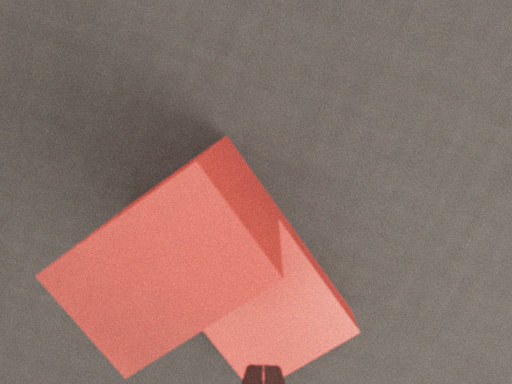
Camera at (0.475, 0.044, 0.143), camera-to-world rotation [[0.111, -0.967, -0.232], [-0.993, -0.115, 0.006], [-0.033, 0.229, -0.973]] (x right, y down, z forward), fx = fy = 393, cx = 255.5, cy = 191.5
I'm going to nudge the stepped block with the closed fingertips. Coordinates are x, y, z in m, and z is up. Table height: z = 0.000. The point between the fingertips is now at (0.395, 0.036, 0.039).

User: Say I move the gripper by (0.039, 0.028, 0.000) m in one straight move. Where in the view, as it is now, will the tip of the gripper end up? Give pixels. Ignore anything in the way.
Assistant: (180, 240)

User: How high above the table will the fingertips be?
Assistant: 0.039 m

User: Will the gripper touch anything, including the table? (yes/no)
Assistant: yes

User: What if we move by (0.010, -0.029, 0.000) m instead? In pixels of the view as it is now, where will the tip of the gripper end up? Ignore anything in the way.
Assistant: (365, 354)

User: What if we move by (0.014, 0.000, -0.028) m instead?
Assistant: (268, 286)
